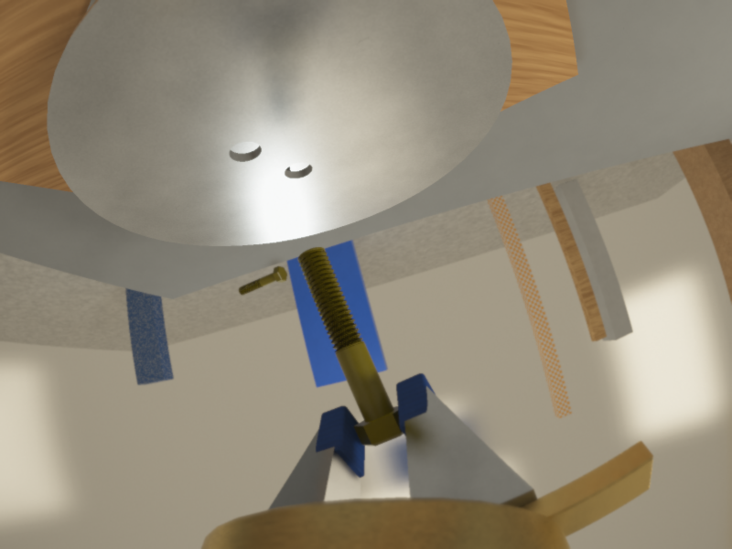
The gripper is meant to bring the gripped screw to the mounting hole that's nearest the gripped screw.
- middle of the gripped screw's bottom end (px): (311, 253)
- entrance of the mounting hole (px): (298, 171)
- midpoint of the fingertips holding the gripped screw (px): (380, 409)
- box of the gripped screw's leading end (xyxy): [297, 246, 324, 261]
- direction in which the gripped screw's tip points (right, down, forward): [-0.40, -0.88, 0.27]
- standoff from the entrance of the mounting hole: 36 mm
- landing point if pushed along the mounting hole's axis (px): (294, 177)
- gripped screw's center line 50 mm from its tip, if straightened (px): (342, 378)
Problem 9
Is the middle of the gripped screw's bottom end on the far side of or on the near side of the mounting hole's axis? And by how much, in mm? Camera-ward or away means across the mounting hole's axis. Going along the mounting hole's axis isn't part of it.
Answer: far side, 5 mm
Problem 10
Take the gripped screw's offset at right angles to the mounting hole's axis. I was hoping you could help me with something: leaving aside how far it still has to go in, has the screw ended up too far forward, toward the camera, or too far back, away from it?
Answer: back
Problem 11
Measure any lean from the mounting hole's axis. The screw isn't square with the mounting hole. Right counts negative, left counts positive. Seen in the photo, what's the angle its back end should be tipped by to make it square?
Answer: 8°
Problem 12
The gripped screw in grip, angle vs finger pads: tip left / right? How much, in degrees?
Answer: 0 degrees
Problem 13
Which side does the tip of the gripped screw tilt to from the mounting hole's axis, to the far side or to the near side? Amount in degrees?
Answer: far side, 3 degrees
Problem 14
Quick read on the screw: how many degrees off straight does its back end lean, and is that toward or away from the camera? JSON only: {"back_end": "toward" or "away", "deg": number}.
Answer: {"back_end": "toward", "deg": 3}
